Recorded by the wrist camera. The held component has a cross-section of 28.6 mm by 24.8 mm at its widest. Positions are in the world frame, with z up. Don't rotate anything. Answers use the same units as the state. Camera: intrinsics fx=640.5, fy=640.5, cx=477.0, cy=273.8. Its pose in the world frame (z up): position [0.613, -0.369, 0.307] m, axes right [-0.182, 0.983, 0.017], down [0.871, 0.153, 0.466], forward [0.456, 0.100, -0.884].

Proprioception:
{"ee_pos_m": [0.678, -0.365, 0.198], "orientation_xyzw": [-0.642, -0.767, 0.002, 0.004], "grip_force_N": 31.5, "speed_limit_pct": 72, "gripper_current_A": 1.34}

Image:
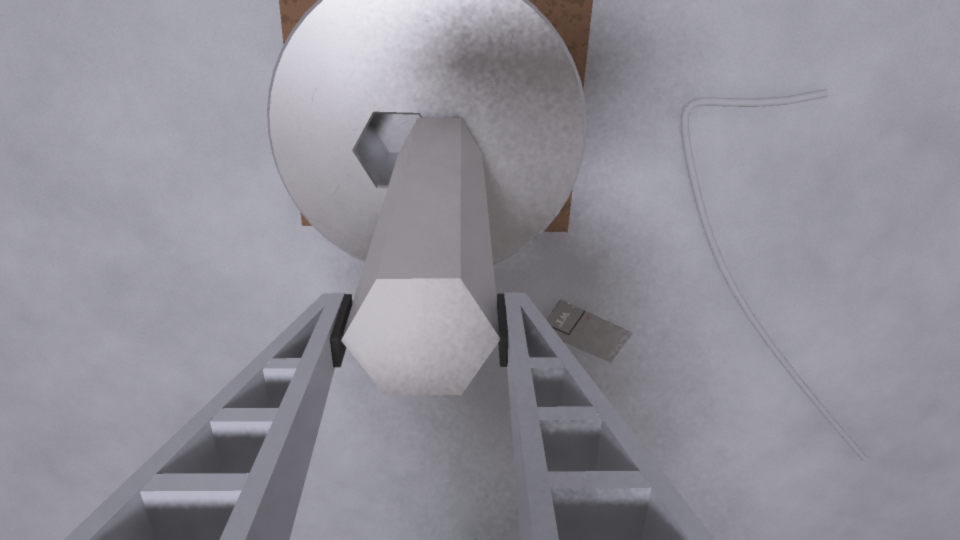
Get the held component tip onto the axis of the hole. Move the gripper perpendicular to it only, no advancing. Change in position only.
[0.003, -0.015, 0.000]
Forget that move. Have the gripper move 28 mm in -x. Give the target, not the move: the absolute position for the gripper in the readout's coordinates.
[0.650, -0.365, 0.198]
